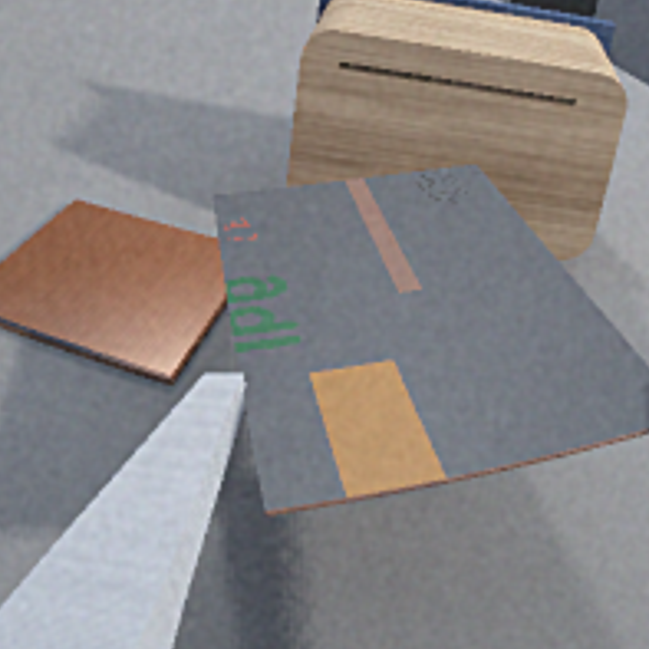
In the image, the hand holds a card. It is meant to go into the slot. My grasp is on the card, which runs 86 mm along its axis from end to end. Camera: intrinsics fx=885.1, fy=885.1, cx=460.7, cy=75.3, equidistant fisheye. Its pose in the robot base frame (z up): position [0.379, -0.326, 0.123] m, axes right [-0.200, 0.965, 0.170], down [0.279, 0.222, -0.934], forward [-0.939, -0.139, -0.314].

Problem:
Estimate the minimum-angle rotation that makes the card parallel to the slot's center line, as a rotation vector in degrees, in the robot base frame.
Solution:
[-1, 3, -17]
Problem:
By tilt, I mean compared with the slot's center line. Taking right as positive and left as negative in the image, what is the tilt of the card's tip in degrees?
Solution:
-17°
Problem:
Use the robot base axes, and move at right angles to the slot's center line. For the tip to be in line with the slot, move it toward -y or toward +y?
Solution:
+y
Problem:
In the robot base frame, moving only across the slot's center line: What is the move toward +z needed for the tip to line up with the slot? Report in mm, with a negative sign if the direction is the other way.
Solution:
13.2
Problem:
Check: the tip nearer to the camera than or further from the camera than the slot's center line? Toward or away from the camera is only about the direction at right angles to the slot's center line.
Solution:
further
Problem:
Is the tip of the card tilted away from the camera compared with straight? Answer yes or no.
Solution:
yes
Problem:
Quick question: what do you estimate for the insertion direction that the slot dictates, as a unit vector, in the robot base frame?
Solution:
[-0.98, -0.21, 0.00]
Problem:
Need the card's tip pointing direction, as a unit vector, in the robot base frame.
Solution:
[-0.87, -0.49, -0.06]
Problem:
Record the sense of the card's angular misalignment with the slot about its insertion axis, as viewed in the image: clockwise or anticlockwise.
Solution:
anticlockwise
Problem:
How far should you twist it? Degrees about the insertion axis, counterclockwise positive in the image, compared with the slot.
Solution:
-9
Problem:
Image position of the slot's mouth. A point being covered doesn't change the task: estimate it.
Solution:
(458,84)
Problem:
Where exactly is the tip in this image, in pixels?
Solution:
(347,181)
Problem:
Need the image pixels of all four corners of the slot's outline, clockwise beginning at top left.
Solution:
(342,62), (573,99), (571,106), (341,69)
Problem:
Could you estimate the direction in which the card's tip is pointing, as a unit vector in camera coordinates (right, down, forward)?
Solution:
[-0.31, -0.29, 0.90]
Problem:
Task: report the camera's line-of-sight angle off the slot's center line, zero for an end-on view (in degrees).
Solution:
19
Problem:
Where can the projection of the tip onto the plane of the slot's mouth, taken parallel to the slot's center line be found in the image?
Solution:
(362,123)
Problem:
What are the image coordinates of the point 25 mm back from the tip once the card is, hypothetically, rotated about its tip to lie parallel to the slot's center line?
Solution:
(331,243)
